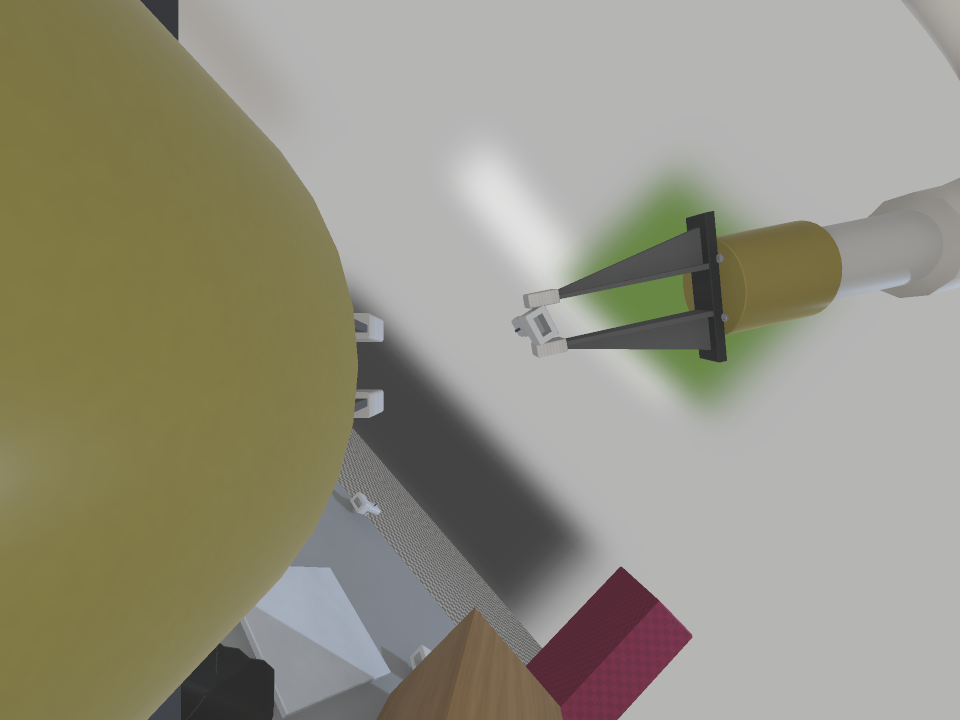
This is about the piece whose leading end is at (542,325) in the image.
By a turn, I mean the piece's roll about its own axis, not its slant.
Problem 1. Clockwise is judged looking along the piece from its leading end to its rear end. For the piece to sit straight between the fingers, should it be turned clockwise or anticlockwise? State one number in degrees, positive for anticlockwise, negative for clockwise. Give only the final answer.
-18

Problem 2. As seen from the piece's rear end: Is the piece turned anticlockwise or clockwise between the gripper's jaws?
clockwise
